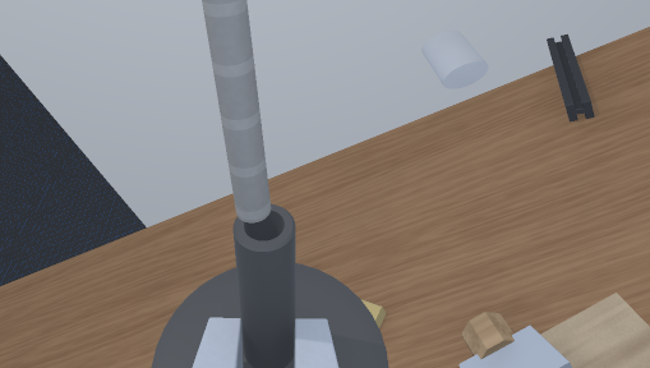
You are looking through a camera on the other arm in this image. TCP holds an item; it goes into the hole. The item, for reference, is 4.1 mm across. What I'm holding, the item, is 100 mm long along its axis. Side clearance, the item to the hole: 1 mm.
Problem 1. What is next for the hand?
Tilt the item's back end 3° to the right, pivoting on its tip. Shift the item 1.3 mm to the right and 12.2 mm further from the camera. Then guide it straight in.
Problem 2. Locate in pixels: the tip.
(253,209)
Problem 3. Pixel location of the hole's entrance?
(264,224)
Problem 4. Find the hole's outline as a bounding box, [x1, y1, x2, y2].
[243, 209, 284, 240]
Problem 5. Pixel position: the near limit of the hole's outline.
(265,240)
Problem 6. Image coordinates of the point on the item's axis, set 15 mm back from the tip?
(238,103)
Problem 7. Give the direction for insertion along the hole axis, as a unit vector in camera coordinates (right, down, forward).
[0.01, 0.86, 0.51]
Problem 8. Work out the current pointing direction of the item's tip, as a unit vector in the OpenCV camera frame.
[0.07, 0.86, 0.50]
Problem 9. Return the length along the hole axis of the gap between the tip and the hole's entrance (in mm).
15.9
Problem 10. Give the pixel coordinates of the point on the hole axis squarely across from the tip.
(260,142)
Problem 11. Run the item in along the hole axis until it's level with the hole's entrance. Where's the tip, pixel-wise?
(258,296)
